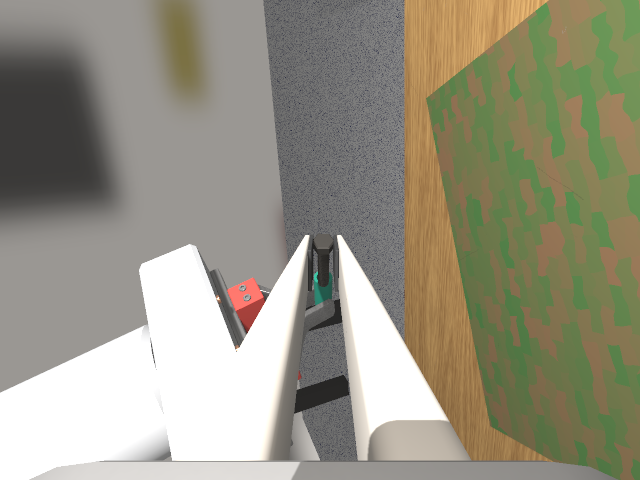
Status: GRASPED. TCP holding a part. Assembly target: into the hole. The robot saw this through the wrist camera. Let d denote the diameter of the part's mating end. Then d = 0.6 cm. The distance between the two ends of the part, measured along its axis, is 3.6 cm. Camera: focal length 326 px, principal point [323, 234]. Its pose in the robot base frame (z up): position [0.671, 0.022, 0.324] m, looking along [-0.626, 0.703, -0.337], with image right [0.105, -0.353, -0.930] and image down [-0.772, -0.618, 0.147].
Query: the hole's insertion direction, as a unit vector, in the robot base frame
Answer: [-0.99, 0.00, -0.12]
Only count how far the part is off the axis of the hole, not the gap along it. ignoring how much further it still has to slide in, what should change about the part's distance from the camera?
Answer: make it farther
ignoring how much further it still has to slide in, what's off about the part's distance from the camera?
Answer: it's too close
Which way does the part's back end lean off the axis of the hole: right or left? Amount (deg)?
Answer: 0 deg
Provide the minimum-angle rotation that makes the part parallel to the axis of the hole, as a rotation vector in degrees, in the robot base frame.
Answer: [-1, 2, 7]
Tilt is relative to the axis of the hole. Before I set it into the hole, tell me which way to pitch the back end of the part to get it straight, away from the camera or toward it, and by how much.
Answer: Away from the camera by 7°
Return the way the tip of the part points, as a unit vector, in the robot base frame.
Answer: [-0.98, 0.12, -0.15]
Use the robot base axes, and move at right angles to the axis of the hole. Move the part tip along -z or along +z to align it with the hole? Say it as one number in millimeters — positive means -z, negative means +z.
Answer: 1.4
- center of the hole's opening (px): [323, 277]
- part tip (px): [323, 282]
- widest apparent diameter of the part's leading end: 11 px
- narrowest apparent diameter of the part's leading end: 9 px
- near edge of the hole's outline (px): [323, 282]
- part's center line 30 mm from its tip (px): [323, 248]
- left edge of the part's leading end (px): [318, 282]
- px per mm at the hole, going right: 1.8
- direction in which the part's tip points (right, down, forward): [0.00, 0.66, 0.75]
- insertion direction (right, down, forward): [0.01, 0.75, 0.66]
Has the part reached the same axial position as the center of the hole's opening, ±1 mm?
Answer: yes
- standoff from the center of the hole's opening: 0.5 mm
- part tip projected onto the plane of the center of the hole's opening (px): [323, 283]
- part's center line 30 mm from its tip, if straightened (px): [322, 242]
